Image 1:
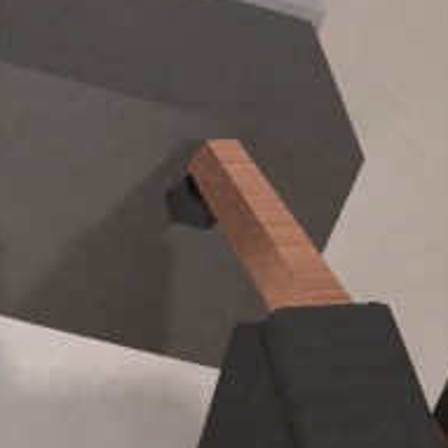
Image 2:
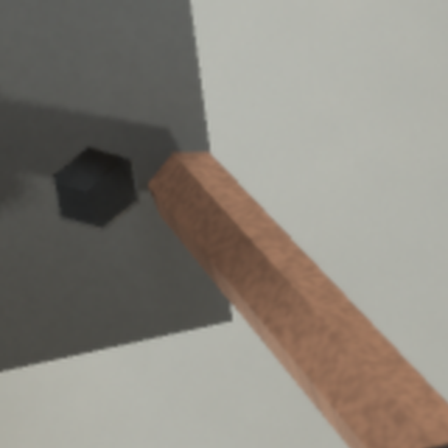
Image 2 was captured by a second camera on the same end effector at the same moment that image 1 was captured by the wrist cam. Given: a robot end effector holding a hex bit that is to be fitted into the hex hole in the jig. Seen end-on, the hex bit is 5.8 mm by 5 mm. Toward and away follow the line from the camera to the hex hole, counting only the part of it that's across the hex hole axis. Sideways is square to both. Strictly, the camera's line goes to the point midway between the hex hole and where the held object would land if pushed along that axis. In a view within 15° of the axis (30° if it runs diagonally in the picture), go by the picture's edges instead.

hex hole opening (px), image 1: [199, 202]
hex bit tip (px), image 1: [217, 164]
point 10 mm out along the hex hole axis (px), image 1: [206, 263]
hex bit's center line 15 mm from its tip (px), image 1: [265, 237]
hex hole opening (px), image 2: [96, 189]
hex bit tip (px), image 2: [182, 181]
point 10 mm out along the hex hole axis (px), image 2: [124, 249]
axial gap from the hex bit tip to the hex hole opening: 2.9 mm
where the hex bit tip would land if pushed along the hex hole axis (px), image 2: [172, 166]
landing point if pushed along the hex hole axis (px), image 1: [215, 148]

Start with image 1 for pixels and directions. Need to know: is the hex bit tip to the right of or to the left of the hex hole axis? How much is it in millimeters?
2.1 mm right

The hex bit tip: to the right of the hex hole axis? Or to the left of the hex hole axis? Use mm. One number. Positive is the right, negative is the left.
2.1

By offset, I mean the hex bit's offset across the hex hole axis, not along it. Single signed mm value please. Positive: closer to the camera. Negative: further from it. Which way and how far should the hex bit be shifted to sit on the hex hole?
-5.5

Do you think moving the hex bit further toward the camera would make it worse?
Yes

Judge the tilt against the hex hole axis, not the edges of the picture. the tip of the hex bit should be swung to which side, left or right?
right

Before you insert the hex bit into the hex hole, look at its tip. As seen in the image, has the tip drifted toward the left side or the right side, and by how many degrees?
The left side, 11 degrees

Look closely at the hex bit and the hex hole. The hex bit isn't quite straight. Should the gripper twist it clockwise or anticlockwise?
clockwise

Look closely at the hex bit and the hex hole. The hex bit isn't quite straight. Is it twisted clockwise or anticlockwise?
anticlockwise

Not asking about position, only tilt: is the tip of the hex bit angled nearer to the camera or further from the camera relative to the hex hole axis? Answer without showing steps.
further

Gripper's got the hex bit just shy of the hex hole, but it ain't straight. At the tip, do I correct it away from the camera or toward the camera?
Toward

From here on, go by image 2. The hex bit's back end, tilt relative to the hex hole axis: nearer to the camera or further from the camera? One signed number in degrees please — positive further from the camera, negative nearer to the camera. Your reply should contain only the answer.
10

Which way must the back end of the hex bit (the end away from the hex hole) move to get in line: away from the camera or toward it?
Toward it
